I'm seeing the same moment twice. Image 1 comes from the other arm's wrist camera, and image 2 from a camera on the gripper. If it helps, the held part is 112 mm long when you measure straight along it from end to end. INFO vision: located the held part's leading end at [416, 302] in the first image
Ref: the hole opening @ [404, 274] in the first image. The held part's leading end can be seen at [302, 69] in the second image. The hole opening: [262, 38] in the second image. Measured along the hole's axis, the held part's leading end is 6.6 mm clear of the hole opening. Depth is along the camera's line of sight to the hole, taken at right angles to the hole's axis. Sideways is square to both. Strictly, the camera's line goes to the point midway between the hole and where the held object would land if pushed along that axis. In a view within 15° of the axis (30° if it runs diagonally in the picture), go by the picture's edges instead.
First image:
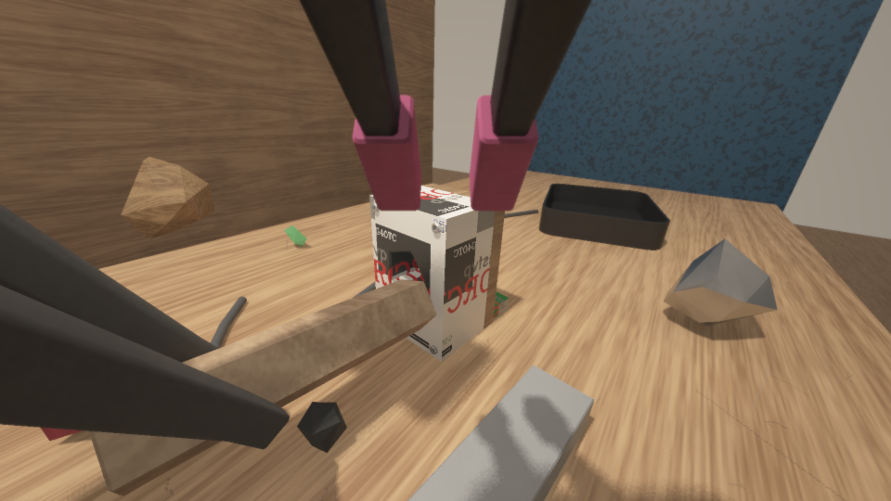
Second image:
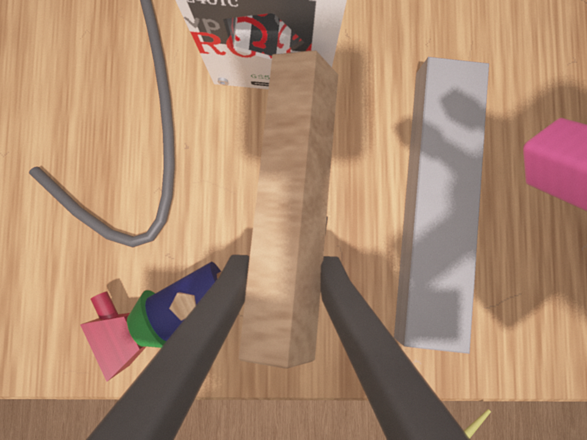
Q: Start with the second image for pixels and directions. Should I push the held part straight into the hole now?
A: Not yet. Tilt the held part's tail end 4° away from the viewer, pivoting on its leading end. Shift the held part 16.9 mm to the left and 6.4 mm toward the viewer. Then guide it straight in.
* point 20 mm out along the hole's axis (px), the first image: [375, 287]
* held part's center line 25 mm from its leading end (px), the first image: [377, 321]
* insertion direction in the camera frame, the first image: [0.66, -0.28, 0.69]
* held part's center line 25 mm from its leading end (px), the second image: [296, 127]
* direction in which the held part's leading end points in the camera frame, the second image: [0.09, -0.99, 0.14]
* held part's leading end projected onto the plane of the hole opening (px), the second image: [303, 53]
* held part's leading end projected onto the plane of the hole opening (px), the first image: [426, 297]
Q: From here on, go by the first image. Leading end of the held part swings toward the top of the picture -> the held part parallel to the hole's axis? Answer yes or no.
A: yes
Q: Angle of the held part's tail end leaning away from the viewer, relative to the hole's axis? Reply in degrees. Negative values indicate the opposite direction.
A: -2
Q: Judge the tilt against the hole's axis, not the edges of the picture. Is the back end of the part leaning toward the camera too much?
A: Yes
